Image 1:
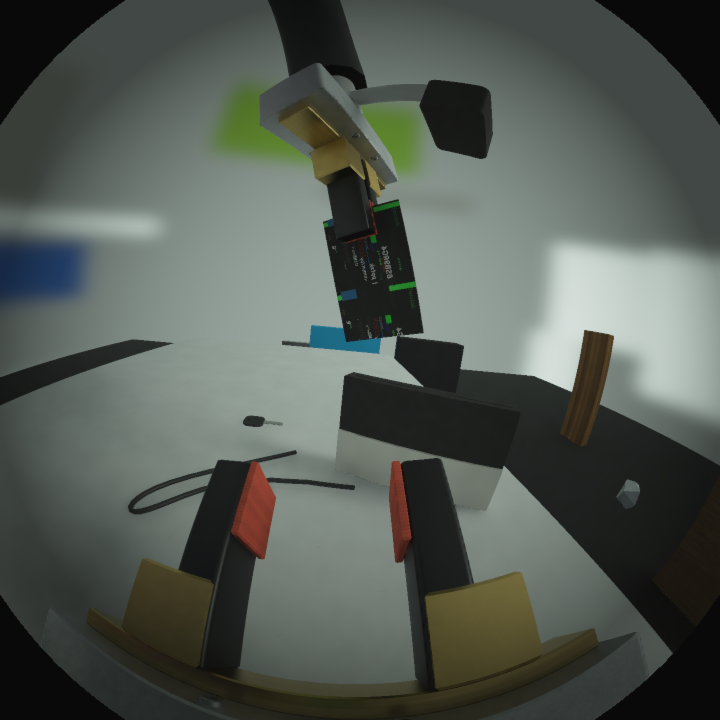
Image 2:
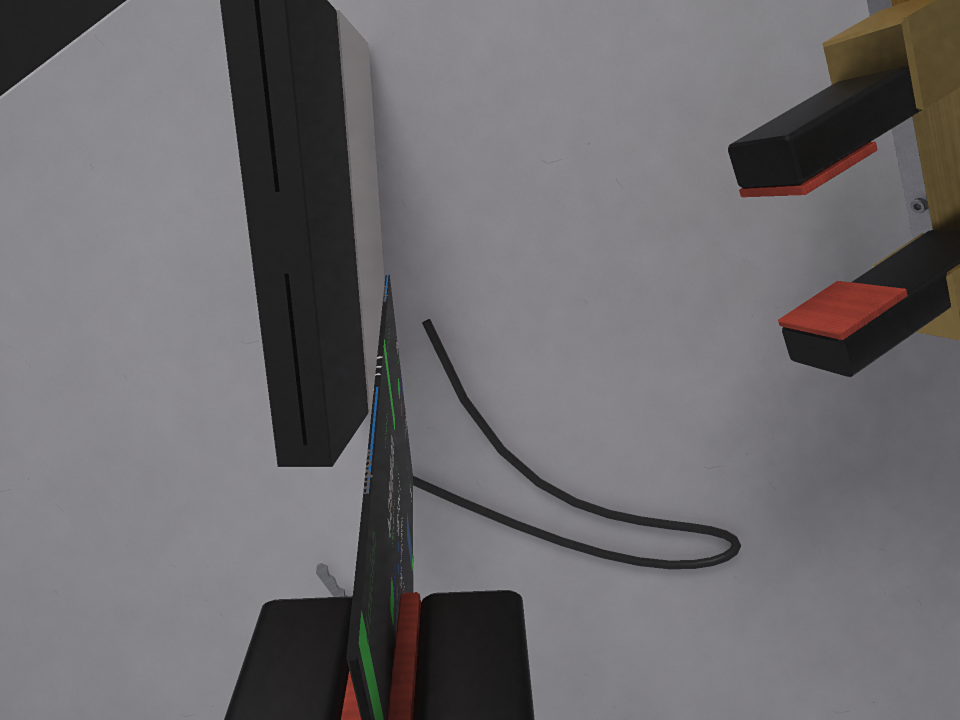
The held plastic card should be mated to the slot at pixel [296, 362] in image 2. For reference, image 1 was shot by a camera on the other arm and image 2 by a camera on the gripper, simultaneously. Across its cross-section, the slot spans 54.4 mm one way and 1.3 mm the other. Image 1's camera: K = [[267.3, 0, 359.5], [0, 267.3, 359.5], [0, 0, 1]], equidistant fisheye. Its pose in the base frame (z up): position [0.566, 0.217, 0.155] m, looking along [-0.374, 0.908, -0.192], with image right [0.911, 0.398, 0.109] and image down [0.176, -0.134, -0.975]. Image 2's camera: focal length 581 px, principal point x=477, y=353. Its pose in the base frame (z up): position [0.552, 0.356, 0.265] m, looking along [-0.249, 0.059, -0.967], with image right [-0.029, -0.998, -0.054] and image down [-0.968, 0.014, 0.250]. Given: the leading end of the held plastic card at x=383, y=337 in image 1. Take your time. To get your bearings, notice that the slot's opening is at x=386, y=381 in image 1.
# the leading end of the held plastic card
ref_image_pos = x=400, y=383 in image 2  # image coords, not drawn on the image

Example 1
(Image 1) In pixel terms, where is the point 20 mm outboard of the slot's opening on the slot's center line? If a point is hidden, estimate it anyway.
x=389, y=358

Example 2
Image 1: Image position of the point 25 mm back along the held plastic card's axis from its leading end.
x=376, y=299

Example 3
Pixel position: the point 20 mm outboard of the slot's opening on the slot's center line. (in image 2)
x=270, y=382

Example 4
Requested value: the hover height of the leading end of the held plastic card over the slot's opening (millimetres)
39.9 mm

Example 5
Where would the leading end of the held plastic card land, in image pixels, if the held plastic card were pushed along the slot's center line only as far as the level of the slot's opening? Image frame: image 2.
x=424, y=343

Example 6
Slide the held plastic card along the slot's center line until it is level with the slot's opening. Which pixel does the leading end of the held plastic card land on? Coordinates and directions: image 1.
x=375, y=395

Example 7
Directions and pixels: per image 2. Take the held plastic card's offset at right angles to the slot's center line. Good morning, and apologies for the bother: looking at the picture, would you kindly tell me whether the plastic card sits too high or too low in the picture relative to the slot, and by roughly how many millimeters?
Too high, by 6.6 mm

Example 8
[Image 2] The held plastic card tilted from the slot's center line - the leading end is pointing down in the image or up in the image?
up

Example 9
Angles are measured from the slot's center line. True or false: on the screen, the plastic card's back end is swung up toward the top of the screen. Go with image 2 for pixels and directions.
False

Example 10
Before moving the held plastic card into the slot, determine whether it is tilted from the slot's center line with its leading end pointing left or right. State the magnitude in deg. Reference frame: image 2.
left, 9 degrees

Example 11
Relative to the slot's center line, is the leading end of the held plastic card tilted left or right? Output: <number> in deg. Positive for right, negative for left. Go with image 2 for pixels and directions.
-9

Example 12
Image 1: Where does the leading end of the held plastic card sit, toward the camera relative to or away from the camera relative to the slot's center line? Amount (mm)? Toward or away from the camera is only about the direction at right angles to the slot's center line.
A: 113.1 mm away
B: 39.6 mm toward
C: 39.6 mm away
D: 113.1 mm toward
B

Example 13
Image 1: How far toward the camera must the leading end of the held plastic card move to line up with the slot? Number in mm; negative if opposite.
-39.6

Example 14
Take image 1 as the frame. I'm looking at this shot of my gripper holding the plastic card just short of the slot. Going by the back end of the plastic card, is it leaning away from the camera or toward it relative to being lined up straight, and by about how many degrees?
Toward the camera, 4°

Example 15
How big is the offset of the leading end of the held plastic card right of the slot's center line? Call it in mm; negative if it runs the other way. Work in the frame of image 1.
-6.4

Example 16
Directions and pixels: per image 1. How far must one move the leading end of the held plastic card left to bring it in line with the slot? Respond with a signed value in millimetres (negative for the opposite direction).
-6.4
